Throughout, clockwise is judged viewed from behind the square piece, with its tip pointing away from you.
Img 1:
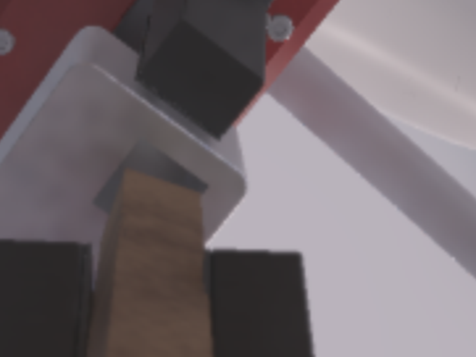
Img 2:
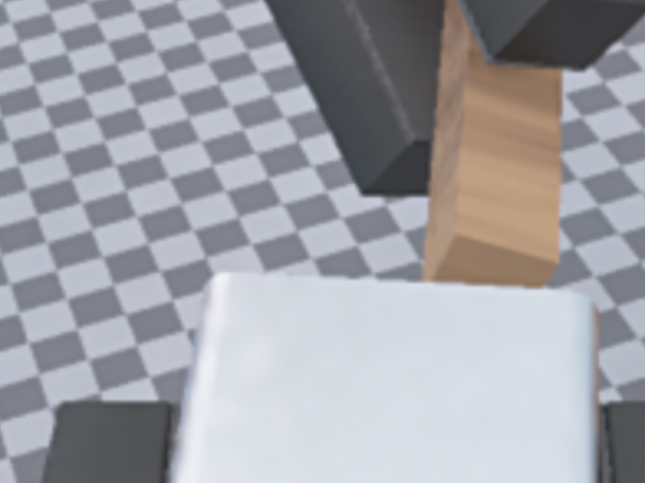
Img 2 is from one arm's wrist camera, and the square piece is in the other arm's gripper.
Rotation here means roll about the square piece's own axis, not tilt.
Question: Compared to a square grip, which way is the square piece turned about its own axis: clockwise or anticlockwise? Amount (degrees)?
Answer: clockwise, 17°
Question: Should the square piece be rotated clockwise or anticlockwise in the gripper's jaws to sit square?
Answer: anticlockwise
